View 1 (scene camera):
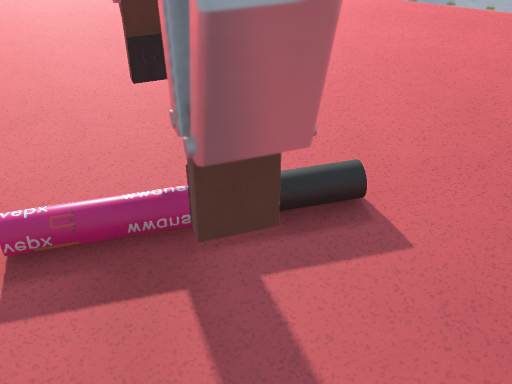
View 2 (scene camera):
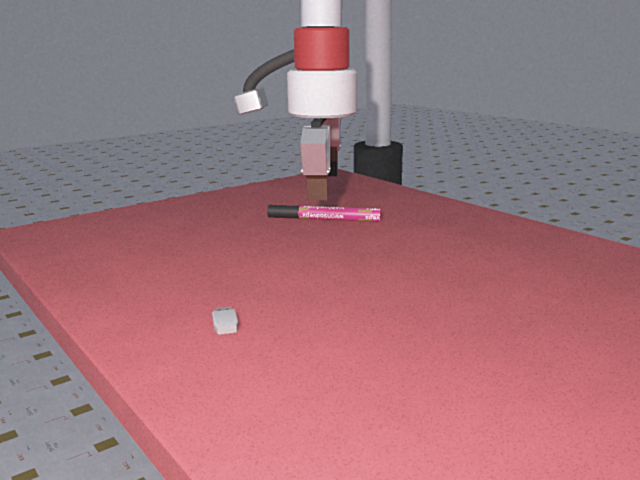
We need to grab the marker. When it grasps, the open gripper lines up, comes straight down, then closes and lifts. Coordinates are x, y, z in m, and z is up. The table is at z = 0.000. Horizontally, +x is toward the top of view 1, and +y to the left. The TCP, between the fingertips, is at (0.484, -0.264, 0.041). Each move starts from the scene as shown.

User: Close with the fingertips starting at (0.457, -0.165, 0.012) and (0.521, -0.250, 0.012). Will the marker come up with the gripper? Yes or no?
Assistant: No

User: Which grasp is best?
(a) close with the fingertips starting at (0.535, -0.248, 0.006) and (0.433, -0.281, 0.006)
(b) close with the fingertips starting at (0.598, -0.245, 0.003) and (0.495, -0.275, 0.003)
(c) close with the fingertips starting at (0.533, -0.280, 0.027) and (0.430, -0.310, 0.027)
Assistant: (a)

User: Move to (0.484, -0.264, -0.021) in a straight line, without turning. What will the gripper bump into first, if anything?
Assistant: The table

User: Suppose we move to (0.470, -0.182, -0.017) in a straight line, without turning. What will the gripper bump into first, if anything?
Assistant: The table

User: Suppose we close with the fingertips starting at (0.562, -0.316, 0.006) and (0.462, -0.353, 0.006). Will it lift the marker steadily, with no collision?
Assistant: Yes

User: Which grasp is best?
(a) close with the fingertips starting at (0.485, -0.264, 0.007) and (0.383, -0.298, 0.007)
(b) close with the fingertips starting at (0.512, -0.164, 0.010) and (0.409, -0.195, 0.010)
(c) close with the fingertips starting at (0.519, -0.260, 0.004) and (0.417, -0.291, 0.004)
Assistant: (c)

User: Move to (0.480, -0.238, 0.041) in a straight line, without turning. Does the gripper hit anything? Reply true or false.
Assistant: false

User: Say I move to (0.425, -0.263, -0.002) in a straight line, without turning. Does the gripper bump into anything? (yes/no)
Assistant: yes
